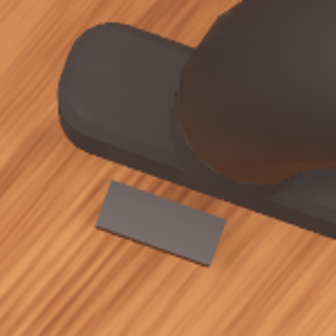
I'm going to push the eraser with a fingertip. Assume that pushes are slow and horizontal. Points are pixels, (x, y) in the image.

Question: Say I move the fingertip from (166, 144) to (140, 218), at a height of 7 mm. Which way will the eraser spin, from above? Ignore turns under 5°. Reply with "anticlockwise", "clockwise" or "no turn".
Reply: anticlockwise

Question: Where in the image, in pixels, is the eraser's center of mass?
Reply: (160, 224)

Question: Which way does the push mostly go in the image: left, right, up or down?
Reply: down
